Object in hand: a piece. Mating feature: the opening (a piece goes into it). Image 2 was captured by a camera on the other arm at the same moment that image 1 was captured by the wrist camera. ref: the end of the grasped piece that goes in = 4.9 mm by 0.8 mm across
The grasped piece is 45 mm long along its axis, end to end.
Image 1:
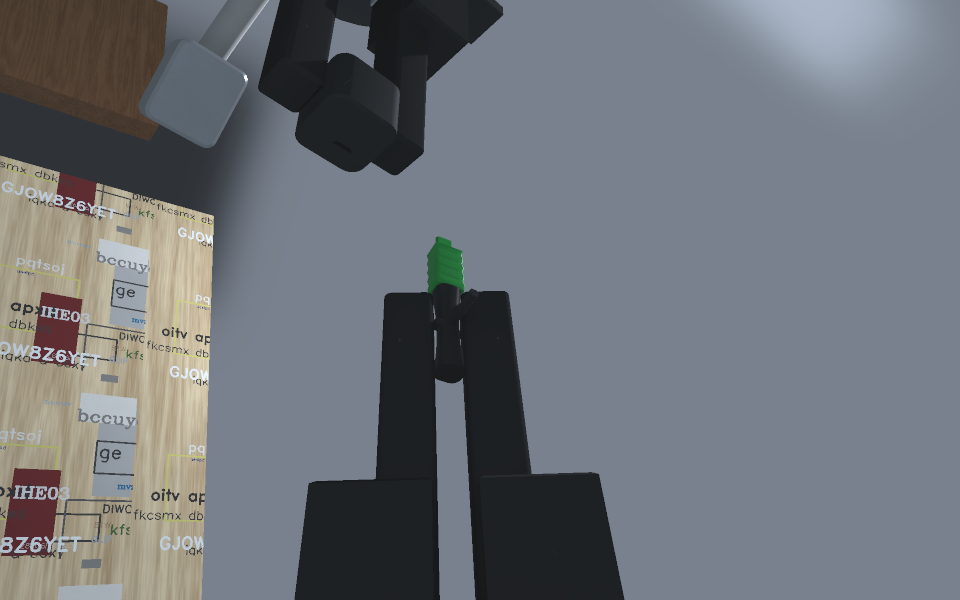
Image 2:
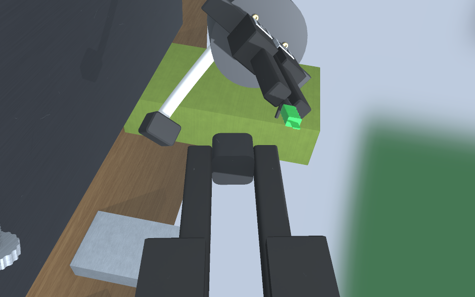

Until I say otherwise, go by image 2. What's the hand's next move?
Tilt the piece's tail end 6 deg right and 8 deg to the near side, pivoting on its tip. Roll it 15 deg clockwise, as seen from its tail end. Move the piece 31.9 mm left and 7.1 mm to the near side. Then push it straight in.
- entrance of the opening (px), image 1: (343, 146)
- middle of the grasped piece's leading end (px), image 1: (444, 239)
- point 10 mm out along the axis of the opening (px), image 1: (339, 175)
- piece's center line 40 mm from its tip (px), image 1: (448, 354)
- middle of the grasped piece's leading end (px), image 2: (296, 128)
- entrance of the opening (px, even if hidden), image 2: (235, 142)
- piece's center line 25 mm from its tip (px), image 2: (285, 105)
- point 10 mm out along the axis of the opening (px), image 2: (234, 129)
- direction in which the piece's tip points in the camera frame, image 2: [0.11, 0.59, -0.80]
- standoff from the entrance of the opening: 12.0 mm
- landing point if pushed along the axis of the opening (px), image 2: (299, 144)
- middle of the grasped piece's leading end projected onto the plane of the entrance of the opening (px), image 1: (444, 205)
